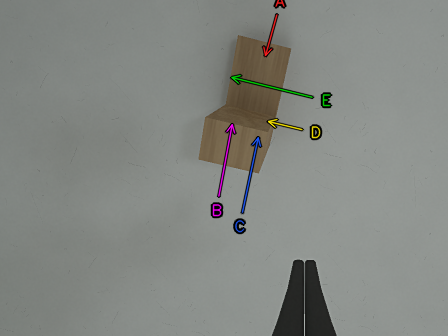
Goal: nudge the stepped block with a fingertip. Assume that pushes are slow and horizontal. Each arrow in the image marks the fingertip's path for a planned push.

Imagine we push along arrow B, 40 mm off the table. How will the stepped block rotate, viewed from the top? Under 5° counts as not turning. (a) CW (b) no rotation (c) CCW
a
